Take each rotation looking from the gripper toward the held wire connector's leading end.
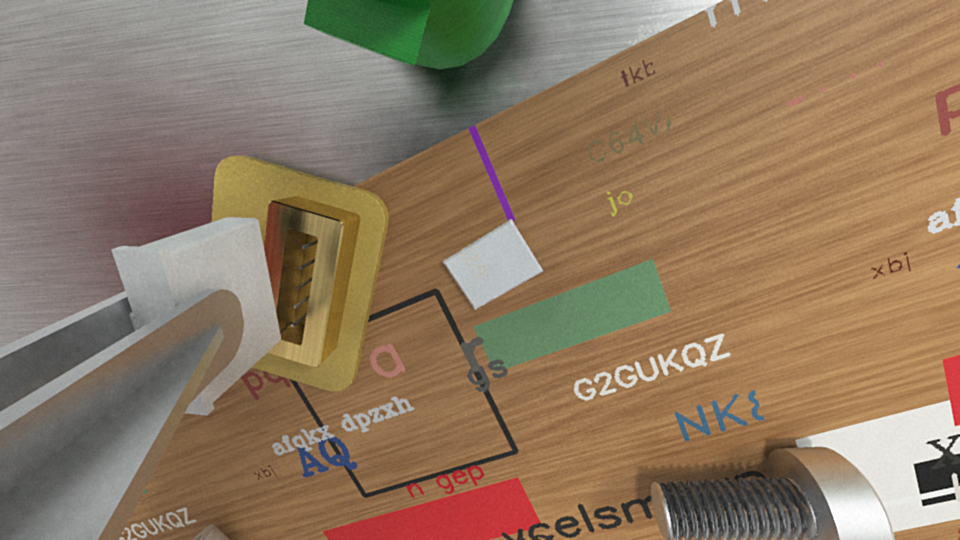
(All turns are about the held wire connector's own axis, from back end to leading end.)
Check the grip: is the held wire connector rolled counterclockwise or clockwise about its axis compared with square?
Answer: Counterclockwise

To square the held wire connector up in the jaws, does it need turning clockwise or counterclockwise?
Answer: Clockwise
